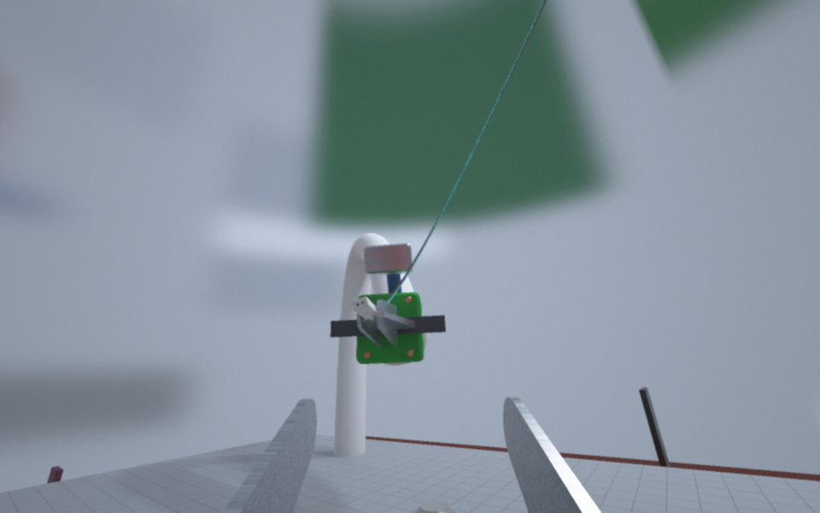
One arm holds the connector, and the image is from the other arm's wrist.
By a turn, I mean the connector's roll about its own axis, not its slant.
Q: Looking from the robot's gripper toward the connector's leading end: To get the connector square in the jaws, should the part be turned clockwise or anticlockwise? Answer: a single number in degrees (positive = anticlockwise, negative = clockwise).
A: 18.4
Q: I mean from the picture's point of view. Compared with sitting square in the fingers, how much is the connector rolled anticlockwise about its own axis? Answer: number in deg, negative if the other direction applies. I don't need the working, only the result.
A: 18.4
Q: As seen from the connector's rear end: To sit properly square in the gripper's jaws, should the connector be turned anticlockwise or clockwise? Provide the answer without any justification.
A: Anticlockwise
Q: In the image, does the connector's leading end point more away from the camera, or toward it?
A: Toward
